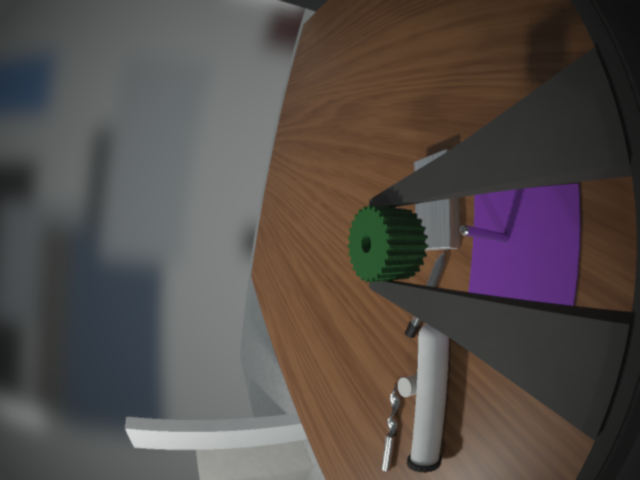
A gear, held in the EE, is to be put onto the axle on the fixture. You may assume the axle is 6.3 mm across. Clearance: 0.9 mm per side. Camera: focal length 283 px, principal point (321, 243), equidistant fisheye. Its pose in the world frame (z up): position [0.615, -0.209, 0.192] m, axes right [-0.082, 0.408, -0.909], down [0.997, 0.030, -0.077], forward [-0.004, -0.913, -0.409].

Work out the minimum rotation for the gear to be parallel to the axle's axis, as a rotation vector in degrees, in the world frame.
[0, -4, 0]
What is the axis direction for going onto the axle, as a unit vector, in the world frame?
[0.00, 0.00, -1.00]
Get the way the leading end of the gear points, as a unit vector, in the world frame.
[-0.08, 0.01, -1.00]
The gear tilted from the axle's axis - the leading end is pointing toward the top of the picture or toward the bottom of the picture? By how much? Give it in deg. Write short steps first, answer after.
Leading end at (403, 243)
20 mm back along its center line: (369, 243)
If it were straight, that would be at (369, 240)
The difference has a component of 3.5 px toward the bottom of the picture
At about 2.26 px/mm, that's 3.5 / 2.26 = 1.5 mm
Its rear end leans asin(1.5 / 20) = 4° that way, so its leading end points toward the top of the picture
Final answer: up, 4 degrees
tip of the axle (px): (463, 229)
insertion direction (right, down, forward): [0.91, 0.08, 0.41]
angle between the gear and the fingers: 90 degrees
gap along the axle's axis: 45.1 mm
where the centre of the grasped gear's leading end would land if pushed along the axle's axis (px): (460, 249)
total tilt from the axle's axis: 4 degrees
